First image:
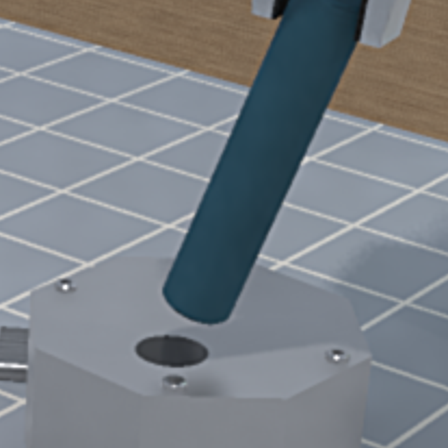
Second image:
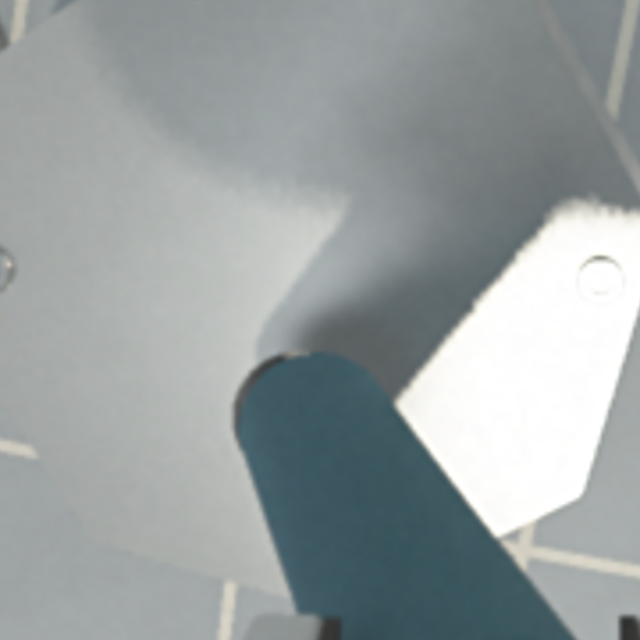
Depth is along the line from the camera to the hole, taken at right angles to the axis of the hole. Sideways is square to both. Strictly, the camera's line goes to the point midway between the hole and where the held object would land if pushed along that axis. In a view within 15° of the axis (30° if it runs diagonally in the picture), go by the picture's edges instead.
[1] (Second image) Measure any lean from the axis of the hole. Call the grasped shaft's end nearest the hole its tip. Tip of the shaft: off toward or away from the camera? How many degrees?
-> Away, 11°
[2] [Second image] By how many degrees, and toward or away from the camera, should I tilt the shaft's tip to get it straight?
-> 11 degrees, toward the camera.
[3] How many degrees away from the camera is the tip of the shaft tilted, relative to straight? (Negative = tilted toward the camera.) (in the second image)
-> 11°
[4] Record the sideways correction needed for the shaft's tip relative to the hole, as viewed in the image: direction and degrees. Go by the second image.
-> Right, 14°
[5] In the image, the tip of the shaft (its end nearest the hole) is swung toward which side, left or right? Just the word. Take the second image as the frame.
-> left
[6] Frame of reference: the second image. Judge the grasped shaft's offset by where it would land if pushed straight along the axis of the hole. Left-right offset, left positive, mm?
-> -1.5 mm
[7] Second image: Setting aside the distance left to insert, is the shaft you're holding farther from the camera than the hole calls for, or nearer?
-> Nearer
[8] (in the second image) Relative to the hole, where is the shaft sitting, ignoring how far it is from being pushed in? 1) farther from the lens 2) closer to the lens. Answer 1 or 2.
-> 2
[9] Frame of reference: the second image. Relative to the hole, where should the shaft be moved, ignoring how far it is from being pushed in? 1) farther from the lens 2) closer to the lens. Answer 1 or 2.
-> 1
